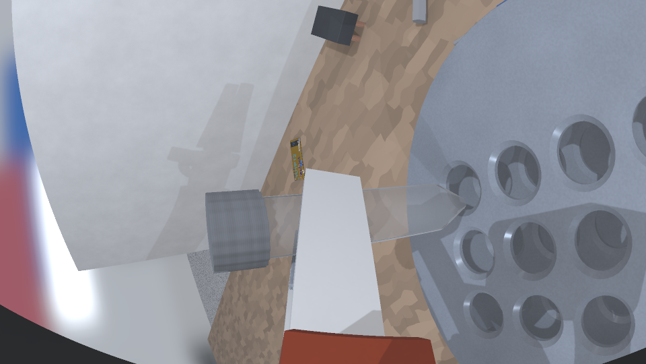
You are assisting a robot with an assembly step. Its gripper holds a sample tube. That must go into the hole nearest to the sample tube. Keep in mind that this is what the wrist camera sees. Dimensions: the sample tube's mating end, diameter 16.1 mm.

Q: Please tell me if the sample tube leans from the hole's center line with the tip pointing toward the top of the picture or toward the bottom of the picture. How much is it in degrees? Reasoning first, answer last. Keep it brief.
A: Tip at (462,203)
50 mm back along its center line: (341,219)
If it were straight, that would be at (344,234)
The difference has a component of 15.4 px toward the top of the picture
At about 3.54 px/mm, that's 15.4 / 3.54 = 4.4 mm
Its rear end leans asin(4.4 / 50) = 5° that way, so its tip points toward the bottom of the picture
Answer: down, 5 degrees
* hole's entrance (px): (459,188)
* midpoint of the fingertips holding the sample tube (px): (324,211)
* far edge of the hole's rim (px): (443,193)
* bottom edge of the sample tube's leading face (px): (463,208)
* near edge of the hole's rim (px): (476,183)
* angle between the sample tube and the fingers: 68 degrees
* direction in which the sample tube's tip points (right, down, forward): [0.91, -0.06, 0.40]
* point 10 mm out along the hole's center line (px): (441,192)
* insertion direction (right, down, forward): [0.90, -0.15, 0.41]

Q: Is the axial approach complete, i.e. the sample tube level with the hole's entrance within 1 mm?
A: yes
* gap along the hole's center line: 0.3 mm
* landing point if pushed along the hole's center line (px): (462,203)
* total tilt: 5 degrees
